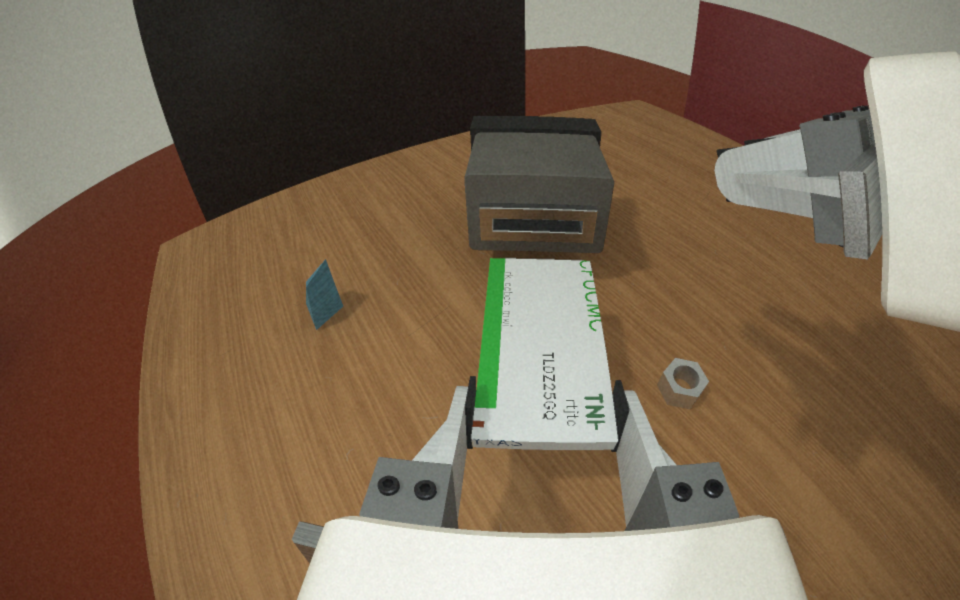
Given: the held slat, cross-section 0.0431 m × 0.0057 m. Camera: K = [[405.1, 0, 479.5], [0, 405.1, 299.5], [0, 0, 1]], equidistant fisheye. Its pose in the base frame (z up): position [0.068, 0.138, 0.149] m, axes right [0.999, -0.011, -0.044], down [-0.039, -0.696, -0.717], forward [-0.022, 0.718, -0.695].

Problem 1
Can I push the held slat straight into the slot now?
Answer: Yes. It's lined up and straight, so push it straight in.
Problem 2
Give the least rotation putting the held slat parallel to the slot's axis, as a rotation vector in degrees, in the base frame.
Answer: [0, 0, 0]
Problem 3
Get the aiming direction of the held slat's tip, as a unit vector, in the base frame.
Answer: [0.09, 1.00, -0.01]
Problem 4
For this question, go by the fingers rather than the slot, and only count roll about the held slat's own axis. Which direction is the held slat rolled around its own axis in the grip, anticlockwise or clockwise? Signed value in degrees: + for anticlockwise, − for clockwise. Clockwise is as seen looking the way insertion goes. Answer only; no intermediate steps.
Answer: 1
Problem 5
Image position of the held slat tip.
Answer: (540, 264)
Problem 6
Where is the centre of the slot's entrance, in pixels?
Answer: (538, 225)
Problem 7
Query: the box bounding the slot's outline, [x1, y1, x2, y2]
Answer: [492, 219, 583, 233]
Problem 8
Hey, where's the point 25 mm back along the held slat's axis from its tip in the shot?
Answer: (541, 304)
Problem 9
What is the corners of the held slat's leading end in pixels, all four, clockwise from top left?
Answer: (490, 257), (589, 260), (588, 270), (490, 268)
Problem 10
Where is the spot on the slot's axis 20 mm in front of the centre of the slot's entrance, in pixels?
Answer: (539, 250)
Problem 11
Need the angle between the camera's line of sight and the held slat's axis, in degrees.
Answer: 39°
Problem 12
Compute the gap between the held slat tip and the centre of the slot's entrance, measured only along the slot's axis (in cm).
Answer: 3.00 cm
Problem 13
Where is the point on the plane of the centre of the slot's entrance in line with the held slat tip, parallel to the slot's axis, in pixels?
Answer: (538, 225)
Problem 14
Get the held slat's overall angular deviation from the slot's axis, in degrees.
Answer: 0°
